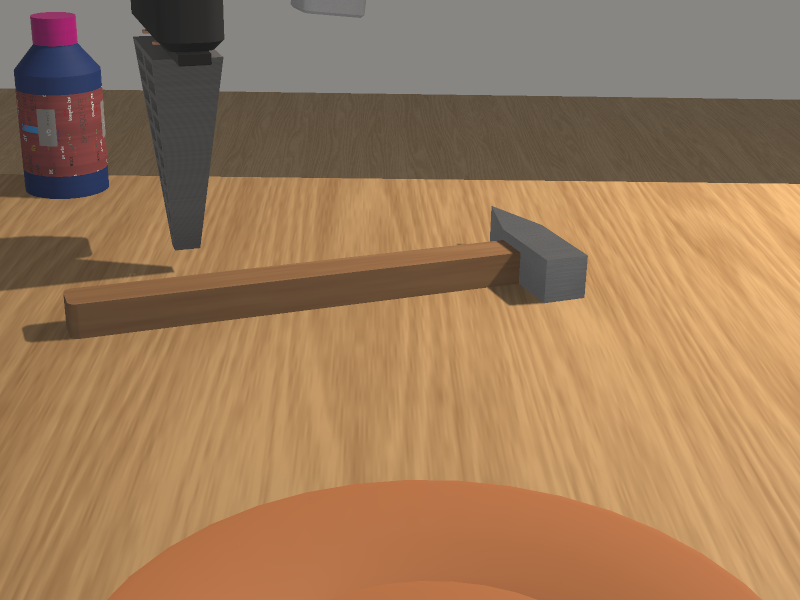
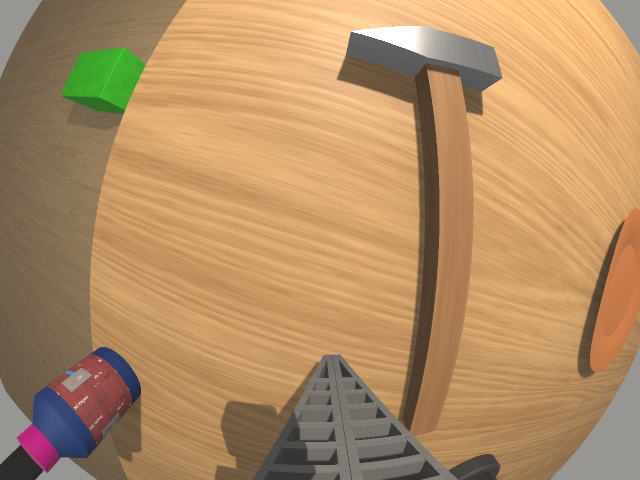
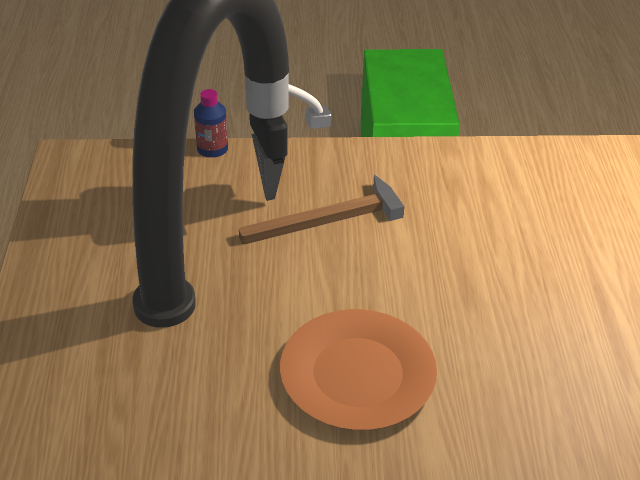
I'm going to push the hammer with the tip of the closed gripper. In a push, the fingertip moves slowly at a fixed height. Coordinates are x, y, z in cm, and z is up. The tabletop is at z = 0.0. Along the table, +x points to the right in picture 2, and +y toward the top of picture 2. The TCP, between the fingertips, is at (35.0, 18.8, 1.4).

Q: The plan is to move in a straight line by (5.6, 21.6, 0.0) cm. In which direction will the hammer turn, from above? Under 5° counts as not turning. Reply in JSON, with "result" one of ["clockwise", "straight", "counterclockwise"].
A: {"result": "clockwise"}

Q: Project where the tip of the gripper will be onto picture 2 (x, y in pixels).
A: (417, 10)
